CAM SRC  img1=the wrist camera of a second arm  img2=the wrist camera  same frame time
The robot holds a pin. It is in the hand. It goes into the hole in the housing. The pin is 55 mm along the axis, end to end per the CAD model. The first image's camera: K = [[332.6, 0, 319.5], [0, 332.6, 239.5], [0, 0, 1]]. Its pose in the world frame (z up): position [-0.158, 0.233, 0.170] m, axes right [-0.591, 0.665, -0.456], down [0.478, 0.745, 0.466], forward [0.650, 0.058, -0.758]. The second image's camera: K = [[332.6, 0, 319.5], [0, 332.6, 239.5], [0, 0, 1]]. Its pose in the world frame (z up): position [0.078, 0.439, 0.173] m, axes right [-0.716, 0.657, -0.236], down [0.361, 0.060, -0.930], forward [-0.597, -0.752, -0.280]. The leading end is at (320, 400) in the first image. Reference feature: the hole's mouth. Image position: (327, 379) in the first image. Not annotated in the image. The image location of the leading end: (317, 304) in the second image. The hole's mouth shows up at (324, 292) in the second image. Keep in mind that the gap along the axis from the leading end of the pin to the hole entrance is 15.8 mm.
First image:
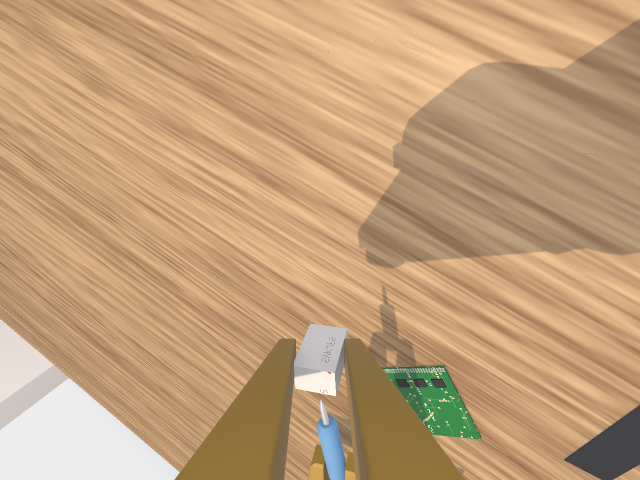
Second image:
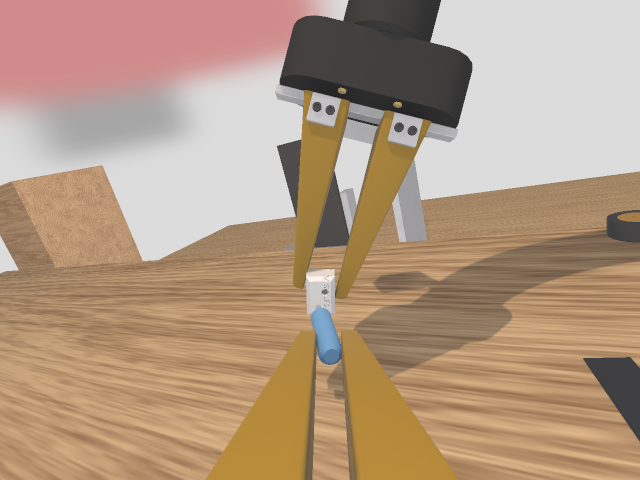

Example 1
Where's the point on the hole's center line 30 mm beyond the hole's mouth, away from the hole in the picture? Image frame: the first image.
(330, 422)

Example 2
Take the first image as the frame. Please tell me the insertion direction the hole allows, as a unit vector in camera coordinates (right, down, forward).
[-0.07, -0.89, -0.45]

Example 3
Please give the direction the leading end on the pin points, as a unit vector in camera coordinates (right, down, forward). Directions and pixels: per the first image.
[-0.18, -0.91, -0.37]

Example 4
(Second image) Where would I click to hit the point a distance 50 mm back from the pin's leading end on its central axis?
(329, 350)

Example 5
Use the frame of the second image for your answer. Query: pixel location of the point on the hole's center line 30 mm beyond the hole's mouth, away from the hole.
(324, 315)

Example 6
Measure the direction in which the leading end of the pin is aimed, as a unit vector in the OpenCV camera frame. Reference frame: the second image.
[-0.11, -0.20, 0.97]

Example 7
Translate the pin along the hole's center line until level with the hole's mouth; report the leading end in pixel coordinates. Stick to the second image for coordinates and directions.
(318, 293)

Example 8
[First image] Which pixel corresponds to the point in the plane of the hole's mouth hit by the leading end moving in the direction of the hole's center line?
(318, 376)

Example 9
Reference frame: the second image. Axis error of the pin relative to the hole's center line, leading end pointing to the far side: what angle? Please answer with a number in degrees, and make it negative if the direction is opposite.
3

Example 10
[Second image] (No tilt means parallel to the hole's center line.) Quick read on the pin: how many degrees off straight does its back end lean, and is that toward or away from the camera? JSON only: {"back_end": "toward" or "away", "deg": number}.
{"back_end": "toward", "deg": 3}

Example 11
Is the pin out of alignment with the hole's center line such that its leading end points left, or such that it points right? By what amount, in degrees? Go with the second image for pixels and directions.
Left, 7°

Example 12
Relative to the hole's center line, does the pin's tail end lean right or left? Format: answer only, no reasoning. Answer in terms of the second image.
Right
